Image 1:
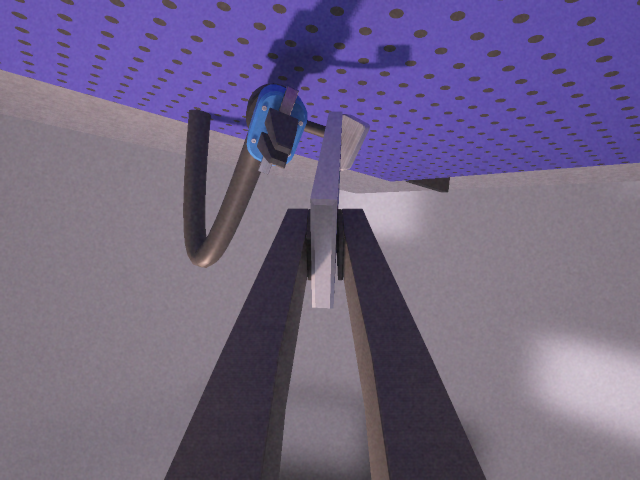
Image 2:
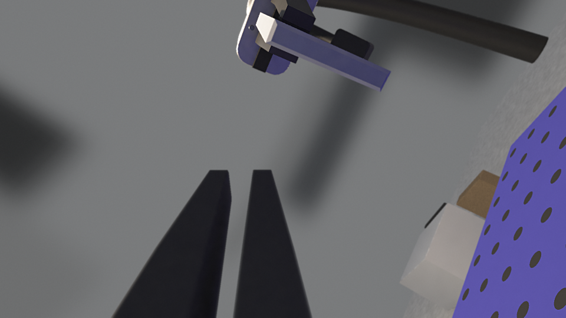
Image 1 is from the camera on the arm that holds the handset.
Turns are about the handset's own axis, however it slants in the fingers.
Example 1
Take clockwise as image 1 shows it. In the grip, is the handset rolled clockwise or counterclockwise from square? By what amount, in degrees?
1° clockwise
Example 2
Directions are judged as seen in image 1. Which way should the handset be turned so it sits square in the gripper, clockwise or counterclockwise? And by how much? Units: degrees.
1° counterclockwise
